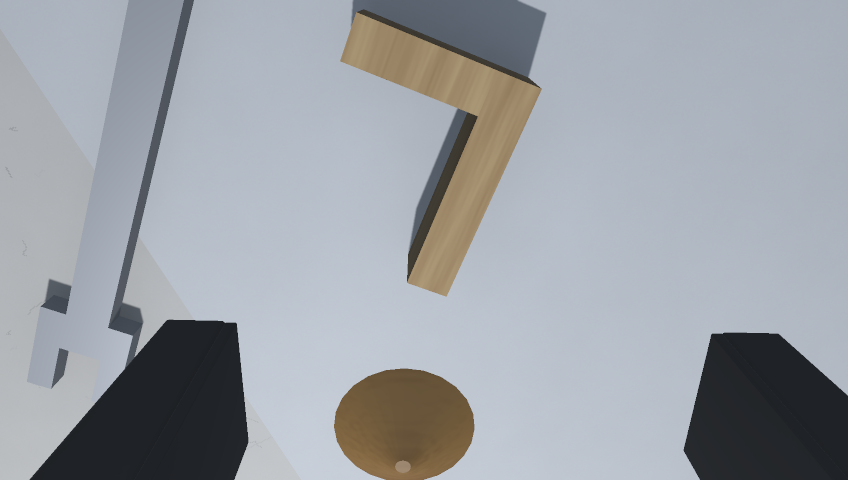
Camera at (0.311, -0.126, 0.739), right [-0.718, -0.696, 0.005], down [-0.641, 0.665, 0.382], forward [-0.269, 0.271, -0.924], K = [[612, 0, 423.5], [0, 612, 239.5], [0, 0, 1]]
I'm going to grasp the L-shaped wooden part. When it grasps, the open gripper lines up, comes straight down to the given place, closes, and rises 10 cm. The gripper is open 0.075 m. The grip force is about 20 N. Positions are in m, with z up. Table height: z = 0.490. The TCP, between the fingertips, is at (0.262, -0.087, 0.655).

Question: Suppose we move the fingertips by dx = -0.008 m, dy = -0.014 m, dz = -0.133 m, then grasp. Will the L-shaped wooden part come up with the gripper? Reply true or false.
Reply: false

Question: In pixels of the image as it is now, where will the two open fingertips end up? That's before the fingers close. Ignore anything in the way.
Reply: (384, 154) and (590, 159)

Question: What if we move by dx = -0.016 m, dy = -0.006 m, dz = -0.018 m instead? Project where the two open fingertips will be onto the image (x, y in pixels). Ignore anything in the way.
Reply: (352, 359) and (732, 367)

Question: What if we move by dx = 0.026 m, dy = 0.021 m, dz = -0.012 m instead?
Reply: (77, 328) and (491, 337)

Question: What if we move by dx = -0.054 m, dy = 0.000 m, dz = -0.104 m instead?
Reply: (449, 294) and (665, 299)
